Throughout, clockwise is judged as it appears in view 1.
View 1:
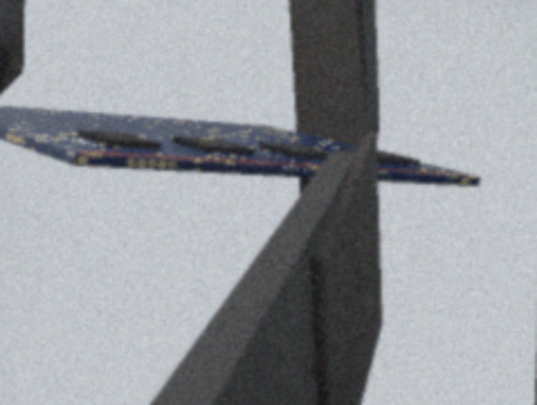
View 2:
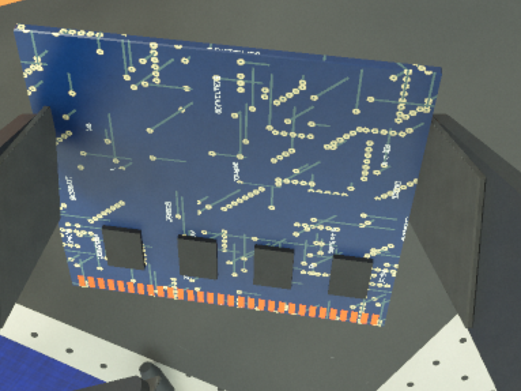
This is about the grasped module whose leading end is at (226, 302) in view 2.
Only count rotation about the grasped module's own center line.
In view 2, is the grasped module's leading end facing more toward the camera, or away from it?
away

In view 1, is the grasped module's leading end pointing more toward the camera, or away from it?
toward

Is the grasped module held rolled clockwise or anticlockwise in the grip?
anticlockwise
